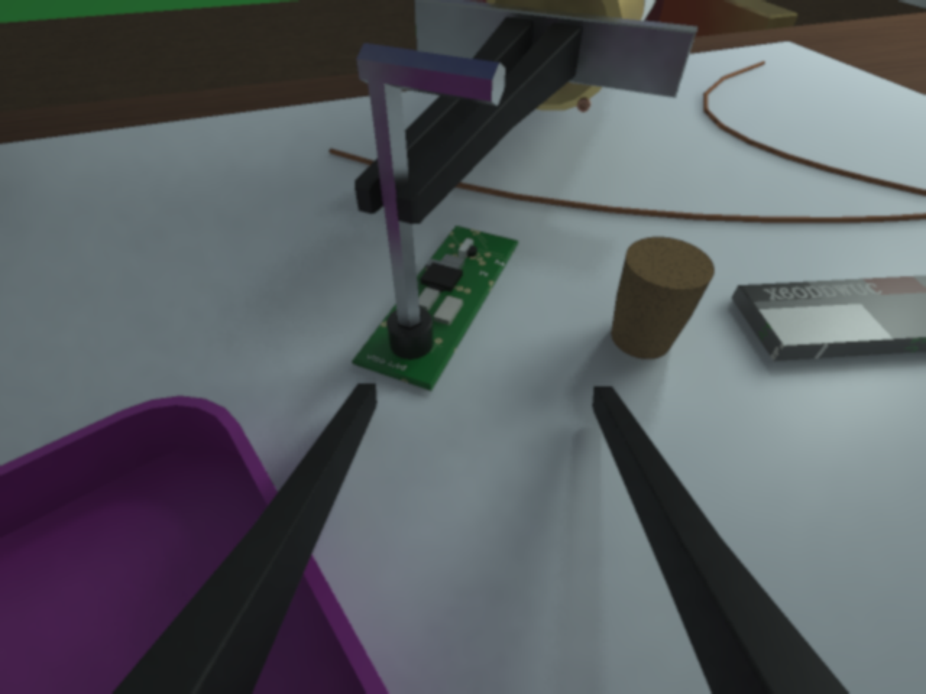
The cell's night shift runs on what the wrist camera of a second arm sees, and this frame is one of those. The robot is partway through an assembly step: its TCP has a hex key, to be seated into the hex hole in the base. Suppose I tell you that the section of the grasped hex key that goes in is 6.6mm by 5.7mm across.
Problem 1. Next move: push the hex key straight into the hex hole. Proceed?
Yes. It's lined up and straight, so push it straight in.

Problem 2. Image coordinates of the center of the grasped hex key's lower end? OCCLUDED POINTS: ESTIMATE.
x=409, y=319

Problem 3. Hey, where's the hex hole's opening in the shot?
x=409, y=320

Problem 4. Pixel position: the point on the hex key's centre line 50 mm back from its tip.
x=389, y=131

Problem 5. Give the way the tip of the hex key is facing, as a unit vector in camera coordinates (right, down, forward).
[0.00, 0.68, 0.73]

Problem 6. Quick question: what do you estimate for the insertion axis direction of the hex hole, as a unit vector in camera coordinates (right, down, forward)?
[0.00, 0.68, 0.73]

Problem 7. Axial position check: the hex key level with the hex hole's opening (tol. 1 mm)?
yes

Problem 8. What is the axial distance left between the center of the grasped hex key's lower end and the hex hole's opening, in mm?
0.1 mm

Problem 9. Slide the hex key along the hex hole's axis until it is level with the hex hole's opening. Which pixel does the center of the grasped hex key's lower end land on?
x=409, y=320

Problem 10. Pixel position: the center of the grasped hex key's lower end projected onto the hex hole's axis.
x=409, y=319

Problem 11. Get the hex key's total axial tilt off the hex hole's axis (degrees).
0°

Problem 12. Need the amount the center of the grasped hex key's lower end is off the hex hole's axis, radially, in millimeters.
0.0 mm
